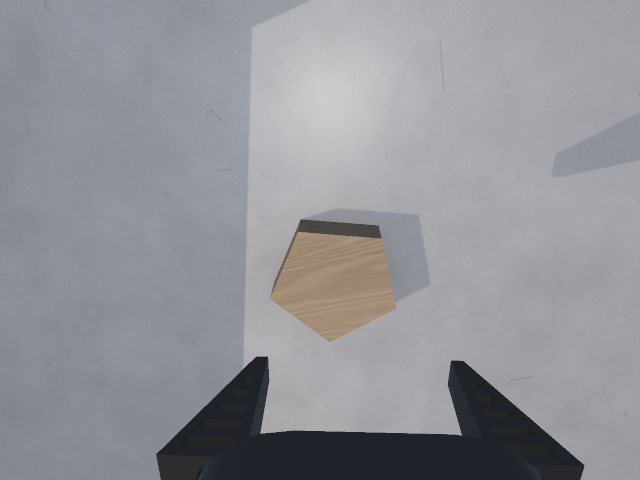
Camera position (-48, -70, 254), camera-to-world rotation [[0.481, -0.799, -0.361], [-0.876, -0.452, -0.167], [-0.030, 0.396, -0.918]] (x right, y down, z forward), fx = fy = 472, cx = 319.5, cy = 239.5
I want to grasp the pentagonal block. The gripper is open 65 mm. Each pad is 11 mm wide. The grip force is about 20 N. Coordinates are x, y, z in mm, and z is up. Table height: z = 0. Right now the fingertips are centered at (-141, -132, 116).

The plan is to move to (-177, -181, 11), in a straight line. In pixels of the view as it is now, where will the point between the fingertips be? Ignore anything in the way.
(389, 333)

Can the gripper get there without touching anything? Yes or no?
No

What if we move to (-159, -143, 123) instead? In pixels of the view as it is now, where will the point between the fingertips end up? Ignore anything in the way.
(359, 429)

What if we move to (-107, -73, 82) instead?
(266, 188)
